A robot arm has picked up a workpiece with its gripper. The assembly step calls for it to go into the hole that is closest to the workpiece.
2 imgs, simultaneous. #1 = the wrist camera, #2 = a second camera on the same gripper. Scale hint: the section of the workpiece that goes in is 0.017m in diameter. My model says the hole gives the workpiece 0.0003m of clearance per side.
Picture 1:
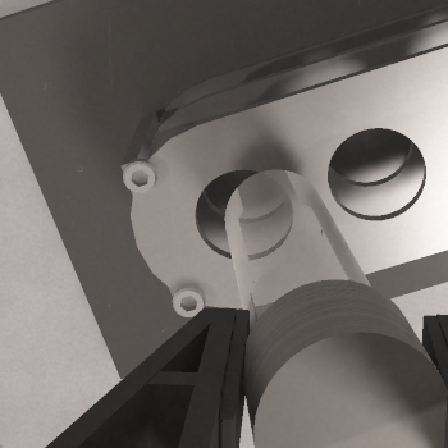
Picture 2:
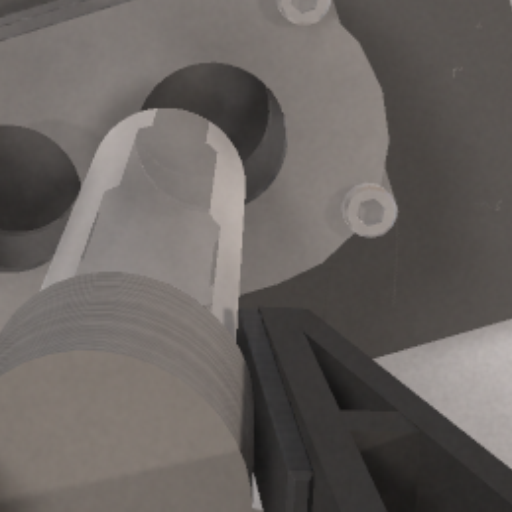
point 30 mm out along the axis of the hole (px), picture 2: [234, 198]
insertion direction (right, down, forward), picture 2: [0.05, -0.06, 1.00]
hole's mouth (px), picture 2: [211, 137]

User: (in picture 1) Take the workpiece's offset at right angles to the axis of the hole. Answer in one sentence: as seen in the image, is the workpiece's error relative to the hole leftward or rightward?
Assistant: Its error is rightward.

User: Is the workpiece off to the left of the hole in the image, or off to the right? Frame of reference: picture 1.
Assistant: It's off to the right.
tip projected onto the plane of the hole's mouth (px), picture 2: [165, 164]
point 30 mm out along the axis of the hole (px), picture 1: [239, 297]
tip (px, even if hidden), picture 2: [168, 179]
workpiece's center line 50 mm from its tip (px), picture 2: [122, 378]
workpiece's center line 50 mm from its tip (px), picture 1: [324, 348]
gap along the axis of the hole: 7.7 mm

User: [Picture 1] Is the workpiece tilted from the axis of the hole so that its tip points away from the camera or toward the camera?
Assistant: away

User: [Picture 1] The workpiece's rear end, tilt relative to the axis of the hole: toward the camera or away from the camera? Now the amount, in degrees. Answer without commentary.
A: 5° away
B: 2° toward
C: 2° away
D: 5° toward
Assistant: D
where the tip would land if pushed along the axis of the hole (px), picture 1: [273, 198]
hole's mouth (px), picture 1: [244, 215]

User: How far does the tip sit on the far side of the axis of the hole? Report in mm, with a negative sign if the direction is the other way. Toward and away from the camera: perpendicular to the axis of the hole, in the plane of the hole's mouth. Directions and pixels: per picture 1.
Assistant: -3.4

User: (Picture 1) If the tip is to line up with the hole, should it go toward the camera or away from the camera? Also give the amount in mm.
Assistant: away, 3.4 mm
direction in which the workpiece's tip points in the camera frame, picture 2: [0.17, -0.15, 0.97]

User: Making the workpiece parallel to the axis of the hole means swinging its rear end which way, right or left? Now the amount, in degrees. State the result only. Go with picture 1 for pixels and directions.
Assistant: left, 6°

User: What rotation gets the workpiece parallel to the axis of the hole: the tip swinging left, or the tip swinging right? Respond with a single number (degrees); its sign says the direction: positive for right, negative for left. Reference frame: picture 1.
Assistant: 6
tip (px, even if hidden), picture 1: [274, 216]

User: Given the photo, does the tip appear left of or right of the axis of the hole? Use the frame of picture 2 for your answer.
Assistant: left
